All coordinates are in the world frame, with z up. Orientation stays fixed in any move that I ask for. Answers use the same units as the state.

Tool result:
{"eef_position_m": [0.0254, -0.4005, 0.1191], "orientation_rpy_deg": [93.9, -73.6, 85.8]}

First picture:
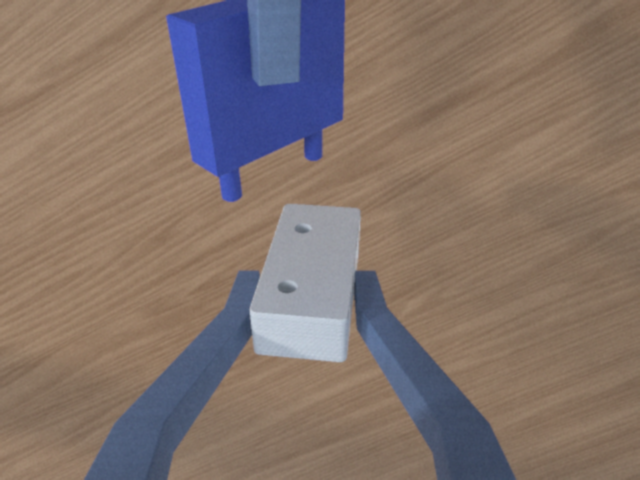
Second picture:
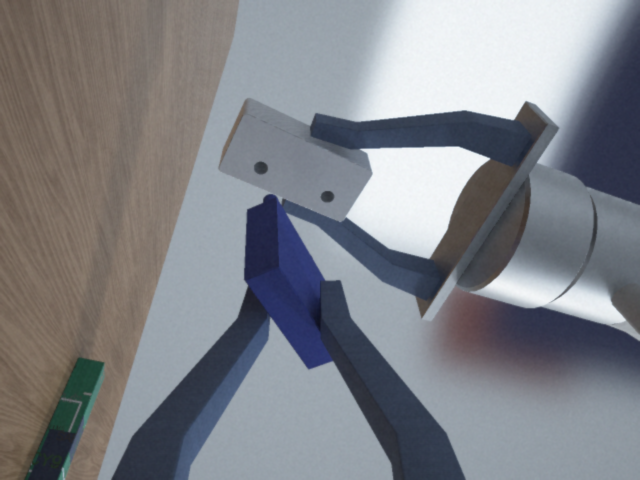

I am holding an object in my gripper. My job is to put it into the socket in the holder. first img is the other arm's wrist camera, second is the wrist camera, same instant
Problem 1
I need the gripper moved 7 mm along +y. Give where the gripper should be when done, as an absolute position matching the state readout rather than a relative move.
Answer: [0.0254, -0.3935, 0.1191]
